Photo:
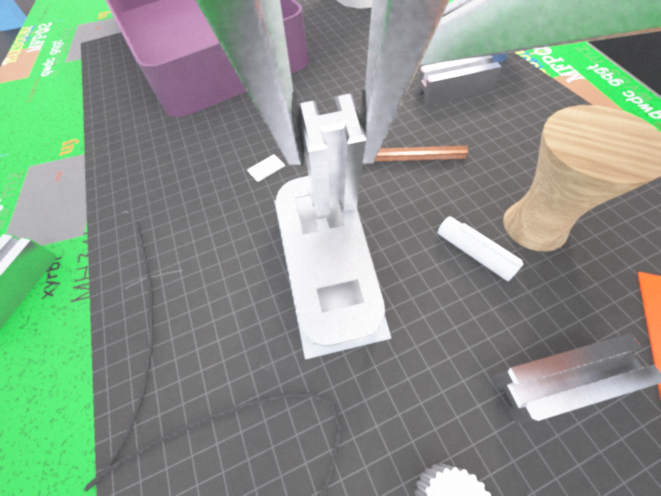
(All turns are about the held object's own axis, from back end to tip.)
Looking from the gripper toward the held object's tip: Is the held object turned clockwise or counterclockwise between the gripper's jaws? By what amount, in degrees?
12° counterclockwise
